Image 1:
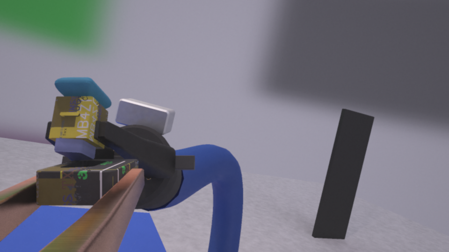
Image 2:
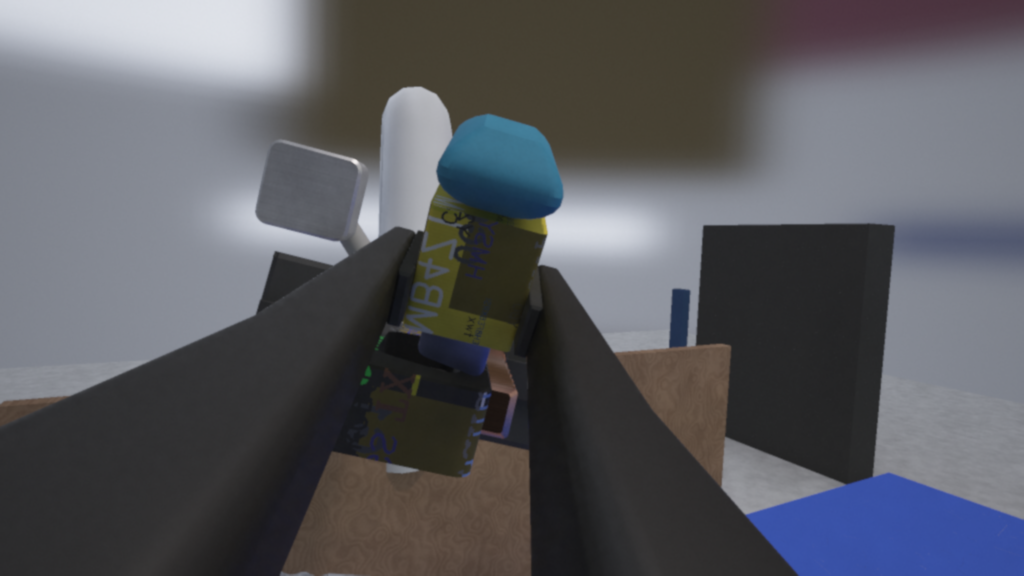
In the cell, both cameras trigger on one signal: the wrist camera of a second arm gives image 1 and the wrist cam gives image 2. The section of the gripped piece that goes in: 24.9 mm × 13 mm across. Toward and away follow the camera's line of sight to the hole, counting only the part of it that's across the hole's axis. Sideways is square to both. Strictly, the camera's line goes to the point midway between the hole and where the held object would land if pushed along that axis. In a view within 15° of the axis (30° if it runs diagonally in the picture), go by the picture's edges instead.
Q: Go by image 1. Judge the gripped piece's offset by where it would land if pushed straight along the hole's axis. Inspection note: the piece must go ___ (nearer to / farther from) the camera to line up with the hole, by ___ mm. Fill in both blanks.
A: Nearer to, 4 mm
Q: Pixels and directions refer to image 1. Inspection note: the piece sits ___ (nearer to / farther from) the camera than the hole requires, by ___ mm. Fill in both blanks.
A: Farther from, 4 mm
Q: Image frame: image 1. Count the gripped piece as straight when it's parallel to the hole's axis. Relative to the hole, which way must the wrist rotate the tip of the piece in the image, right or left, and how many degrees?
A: Right, 7 degrees
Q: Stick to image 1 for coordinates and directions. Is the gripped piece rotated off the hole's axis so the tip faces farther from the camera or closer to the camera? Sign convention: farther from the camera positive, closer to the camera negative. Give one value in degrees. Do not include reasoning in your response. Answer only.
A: -17
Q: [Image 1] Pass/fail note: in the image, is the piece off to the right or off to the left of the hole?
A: Off to the left
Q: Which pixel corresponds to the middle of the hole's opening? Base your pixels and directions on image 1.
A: (86, 163)
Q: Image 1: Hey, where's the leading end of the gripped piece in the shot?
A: (76, 156)
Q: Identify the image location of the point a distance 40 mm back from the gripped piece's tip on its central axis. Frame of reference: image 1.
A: (86, 89)
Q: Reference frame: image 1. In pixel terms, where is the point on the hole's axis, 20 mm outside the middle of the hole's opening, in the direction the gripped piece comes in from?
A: (85, 126)
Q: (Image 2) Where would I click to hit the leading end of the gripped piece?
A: (454, 338)
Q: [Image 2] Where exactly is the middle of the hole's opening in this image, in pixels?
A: (421, 348)
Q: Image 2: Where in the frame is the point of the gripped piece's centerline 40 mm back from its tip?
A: (507, 145)
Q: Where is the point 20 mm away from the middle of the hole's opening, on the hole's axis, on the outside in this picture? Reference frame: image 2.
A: (445, 253)
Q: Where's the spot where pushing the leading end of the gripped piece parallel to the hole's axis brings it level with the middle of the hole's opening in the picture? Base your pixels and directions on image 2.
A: (449, 356)
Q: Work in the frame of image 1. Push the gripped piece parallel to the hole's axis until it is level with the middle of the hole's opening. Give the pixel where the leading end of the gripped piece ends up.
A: (76, 163)
